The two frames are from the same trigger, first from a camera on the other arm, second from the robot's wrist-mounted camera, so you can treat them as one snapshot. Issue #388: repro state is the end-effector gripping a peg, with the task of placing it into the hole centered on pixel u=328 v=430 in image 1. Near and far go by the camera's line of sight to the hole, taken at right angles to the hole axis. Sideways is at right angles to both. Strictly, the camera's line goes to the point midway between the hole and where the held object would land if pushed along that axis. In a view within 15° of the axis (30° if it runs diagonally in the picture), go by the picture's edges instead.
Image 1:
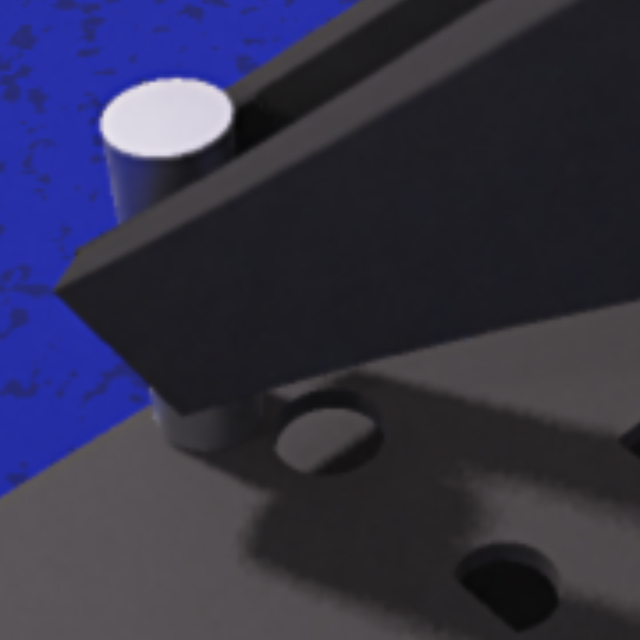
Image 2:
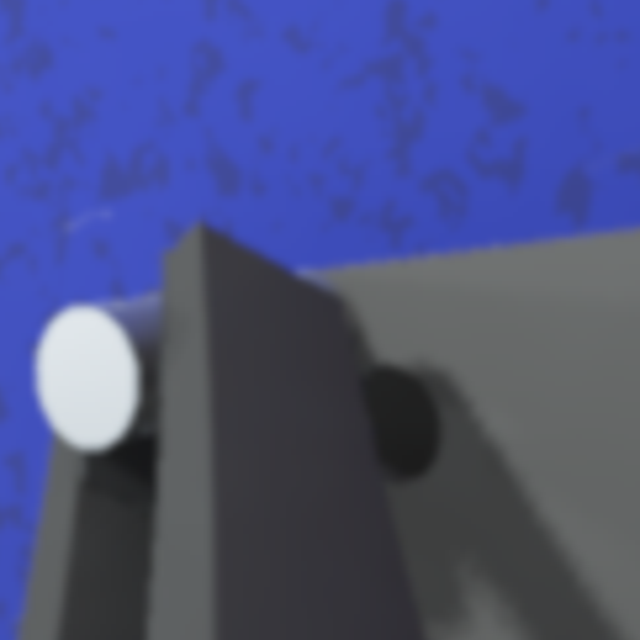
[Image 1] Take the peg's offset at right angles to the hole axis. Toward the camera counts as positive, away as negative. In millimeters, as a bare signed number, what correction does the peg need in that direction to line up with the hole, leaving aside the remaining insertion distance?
5.1
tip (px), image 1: (209, 408)
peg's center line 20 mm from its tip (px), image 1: (187, 270)
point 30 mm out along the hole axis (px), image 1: (306, 216)
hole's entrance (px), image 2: (391, 422)
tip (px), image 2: (310, 327)
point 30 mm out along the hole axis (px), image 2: (225, 480)
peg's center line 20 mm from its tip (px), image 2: (207, 350)
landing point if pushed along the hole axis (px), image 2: (314, 326)
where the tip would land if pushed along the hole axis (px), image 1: (210, 413)

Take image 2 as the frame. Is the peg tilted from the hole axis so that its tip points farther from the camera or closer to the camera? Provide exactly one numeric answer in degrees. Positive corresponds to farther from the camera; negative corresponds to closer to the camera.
1

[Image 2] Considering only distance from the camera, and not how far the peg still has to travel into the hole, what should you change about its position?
Move it closer to the camera

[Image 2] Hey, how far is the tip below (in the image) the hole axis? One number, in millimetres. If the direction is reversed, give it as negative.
-11.8

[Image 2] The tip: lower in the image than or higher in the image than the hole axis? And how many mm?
11.8 mm higher
